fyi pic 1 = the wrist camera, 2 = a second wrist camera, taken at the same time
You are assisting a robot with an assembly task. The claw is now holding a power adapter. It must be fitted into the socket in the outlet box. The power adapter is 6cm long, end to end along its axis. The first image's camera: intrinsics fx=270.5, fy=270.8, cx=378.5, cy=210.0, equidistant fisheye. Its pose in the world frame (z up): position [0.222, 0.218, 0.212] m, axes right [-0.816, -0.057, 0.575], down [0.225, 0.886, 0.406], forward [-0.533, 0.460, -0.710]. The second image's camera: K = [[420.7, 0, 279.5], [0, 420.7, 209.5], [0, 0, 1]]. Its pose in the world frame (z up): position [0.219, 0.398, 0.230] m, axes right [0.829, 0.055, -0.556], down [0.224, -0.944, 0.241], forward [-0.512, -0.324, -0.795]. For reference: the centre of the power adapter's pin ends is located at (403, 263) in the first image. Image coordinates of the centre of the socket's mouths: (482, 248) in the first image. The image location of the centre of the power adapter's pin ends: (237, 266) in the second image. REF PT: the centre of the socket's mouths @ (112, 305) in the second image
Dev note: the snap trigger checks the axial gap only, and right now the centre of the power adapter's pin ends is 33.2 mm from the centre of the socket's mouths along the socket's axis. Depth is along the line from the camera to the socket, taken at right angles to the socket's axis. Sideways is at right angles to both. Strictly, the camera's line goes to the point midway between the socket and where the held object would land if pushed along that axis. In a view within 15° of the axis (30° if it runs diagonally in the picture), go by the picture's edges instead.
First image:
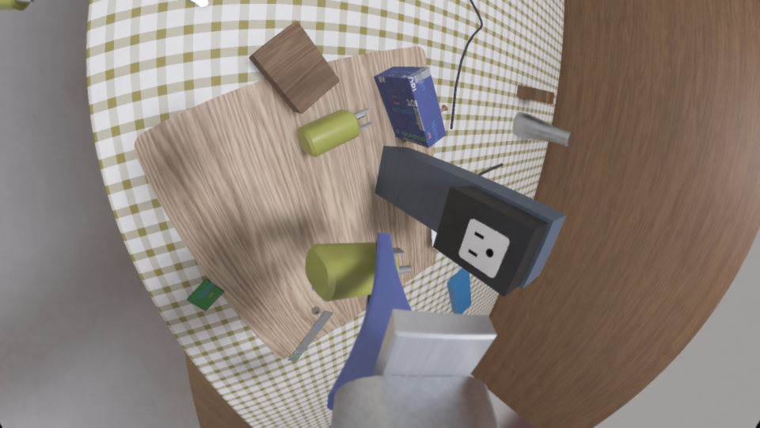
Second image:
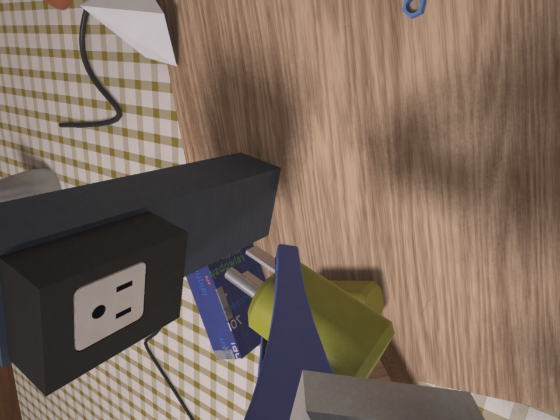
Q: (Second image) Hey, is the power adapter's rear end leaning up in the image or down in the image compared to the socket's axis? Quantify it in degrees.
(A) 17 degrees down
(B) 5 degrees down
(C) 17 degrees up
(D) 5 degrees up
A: B
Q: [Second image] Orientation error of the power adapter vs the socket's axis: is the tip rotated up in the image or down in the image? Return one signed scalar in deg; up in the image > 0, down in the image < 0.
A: 5
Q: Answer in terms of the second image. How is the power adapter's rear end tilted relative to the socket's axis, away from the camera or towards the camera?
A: away
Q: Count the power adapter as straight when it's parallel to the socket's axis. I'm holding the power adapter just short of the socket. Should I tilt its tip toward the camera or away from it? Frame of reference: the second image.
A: Away from the camera.
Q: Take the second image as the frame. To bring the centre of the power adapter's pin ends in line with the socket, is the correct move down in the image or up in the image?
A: down
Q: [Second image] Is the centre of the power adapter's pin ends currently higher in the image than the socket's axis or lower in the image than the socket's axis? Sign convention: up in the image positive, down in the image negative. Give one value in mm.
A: 37
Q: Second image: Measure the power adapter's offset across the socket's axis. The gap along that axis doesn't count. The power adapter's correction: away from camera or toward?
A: Toward the camera.
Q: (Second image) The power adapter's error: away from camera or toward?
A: Away from the camera.
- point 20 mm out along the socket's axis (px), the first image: (463, 255)
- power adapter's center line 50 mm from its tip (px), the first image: (333, 271)
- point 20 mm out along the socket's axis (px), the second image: (147, 330)
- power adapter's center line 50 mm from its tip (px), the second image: (348, 344)
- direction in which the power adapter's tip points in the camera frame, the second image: [-0.79, -0.48, 0.39]
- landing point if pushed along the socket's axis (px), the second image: (177, 233)
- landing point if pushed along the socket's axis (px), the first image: (438, 253)
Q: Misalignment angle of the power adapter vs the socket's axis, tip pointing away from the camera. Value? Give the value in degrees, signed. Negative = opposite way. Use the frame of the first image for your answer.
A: 5
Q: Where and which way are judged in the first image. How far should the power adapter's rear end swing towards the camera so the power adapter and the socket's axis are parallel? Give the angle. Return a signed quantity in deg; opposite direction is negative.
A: -5
